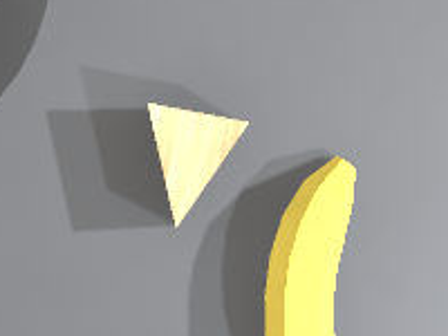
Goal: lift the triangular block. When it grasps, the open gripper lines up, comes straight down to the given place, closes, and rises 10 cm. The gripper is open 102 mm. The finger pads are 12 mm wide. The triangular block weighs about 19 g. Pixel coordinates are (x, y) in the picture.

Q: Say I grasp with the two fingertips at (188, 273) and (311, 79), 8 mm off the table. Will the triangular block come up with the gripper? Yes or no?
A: No
